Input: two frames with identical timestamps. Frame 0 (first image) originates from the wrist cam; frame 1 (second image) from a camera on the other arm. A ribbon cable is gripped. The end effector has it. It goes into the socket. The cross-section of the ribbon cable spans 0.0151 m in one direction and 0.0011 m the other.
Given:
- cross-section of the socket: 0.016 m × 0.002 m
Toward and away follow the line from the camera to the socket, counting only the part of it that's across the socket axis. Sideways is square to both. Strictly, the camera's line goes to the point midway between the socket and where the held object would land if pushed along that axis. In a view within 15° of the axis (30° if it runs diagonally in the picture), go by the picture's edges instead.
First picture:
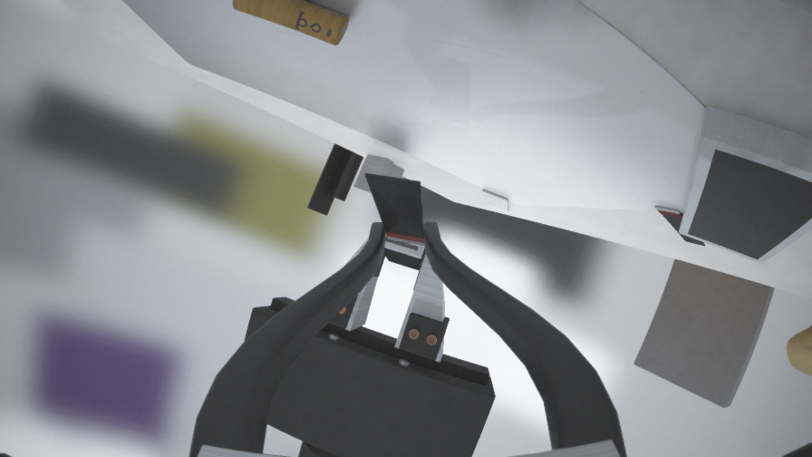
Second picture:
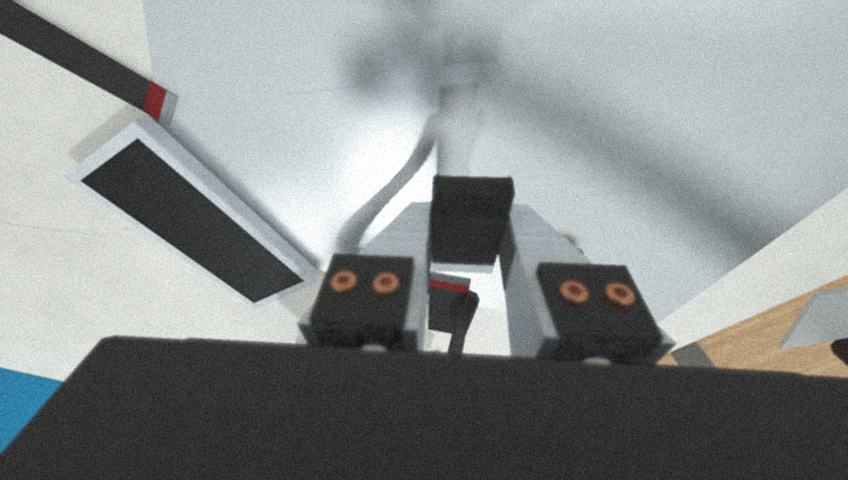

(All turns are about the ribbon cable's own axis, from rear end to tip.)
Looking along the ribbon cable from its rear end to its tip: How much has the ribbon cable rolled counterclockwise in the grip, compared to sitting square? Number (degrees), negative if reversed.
-12
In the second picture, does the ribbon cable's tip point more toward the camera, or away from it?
toward
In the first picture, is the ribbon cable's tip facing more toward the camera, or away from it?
away
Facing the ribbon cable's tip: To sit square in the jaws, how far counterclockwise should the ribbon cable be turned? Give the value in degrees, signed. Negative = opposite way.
-12
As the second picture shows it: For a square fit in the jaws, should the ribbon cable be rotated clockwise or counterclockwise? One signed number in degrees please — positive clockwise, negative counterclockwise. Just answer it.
+12
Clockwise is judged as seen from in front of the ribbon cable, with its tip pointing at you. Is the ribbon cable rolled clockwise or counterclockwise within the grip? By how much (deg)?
counterclockwise, 12°
